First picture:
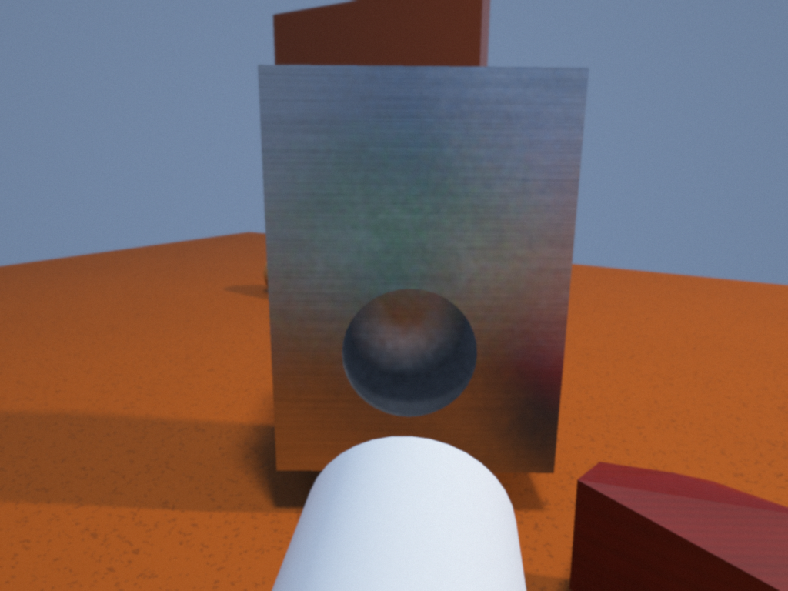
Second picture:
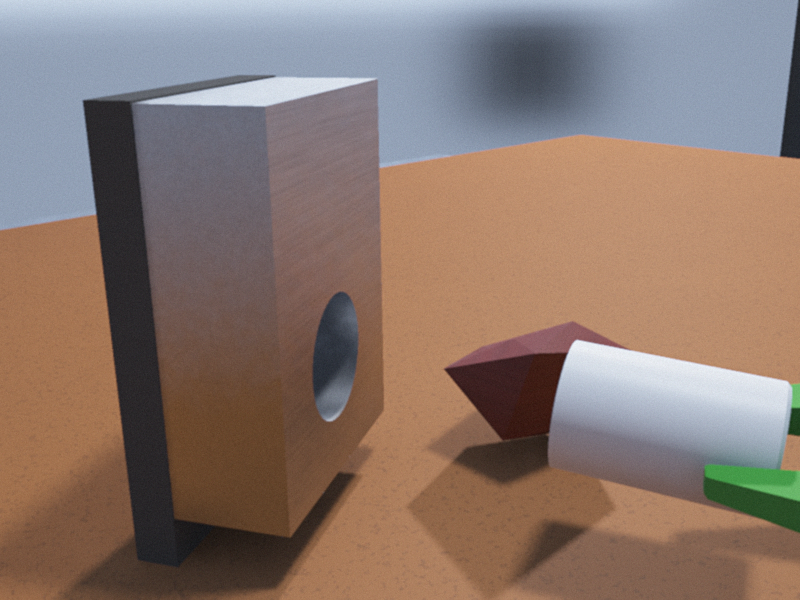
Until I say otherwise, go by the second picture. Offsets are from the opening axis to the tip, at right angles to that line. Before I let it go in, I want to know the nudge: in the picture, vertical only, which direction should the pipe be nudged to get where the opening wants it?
Up
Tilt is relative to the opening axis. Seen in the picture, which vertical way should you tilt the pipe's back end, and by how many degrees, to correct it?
Up, 6°
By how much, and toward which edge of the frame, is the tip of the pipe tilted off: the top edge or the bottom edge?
6° toward the top edge
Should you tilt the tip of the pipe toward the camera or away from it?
toward
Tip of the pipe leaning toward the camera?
No
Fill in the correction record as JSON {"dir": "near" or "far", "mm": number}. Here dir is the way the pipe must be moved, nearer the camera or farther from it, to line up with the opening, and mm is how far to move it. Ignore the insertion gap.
{"dir": "near", "mm": 1}
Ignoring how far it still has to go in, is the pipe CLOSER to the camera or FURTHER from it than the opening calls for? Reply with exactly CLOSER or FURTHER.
FURTHER
